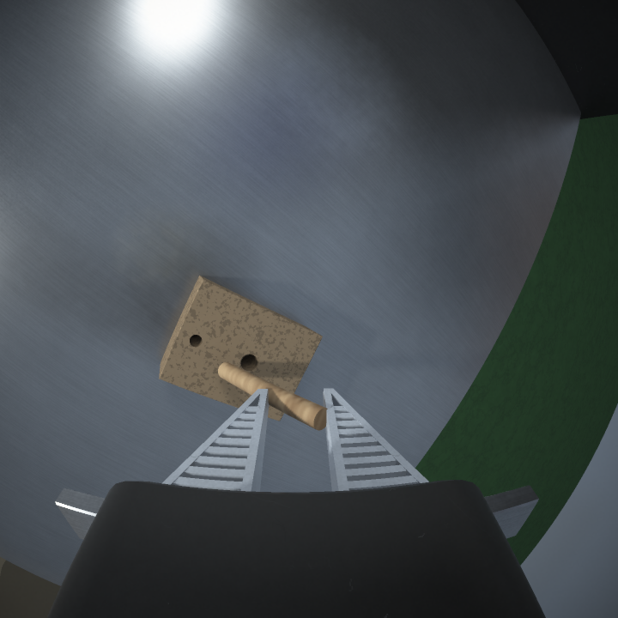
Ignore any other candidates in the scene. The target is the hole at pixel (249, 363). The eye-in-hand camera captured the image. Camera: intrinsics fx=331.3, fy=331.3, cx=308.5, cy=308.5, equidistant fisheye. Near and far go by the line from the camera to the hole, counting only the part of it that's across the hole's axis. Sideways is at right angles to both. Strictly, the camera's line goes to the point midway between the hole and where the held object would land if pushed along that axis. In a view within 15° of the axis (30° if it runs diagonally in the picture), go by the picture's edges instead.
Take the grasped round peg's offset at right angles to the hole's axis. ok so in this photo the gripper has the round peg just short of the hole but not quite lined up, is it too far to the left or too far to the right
too far to the left
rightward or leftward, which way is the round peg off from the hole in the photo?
leftward
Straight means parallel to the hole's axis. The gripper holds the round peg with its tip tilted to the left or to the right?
The tip is tilted to the left.
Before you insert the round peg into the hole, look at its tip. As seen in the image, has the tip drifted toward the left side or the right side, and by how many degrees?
The left side, 19 degrees
